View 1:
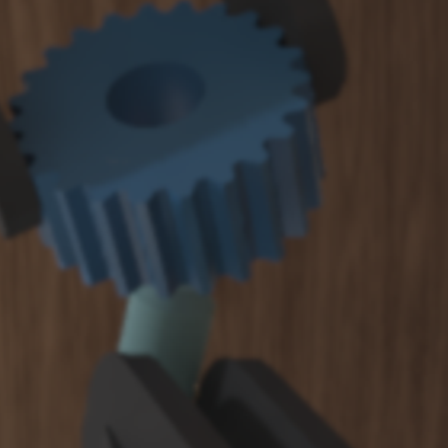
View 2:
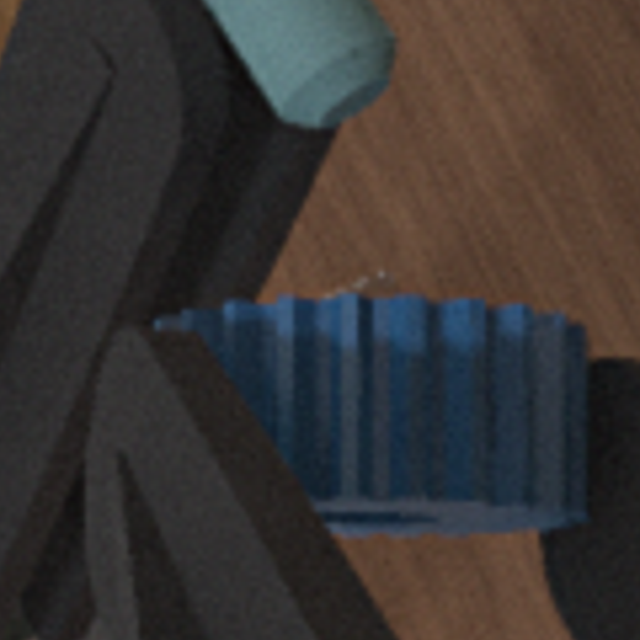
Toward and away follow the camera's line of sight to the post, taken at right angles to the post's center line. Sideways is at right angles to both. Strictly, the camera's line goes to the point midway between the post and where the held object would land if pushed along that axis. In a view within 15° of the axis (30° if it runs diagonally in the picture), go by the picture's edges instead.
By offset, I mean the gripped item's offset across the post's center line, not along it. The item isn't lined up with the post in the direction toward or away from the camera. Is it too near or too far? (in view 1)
Too near

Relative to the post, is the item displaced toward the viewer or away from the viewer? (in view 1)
Toward the viewer

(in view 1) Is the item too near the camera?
Yes

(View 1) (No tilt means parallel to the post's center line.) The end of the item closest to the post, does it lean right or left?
It leans right.

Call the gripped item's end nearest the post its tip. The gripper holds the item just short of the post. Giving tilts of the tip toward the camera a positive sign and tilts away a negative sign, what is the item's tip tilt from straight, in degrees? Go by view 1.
-25°

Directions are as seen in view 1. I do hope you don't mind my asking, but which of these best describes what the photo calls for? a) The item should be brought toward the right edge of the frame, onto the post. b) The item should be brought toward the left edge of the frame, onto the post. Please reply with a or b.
a
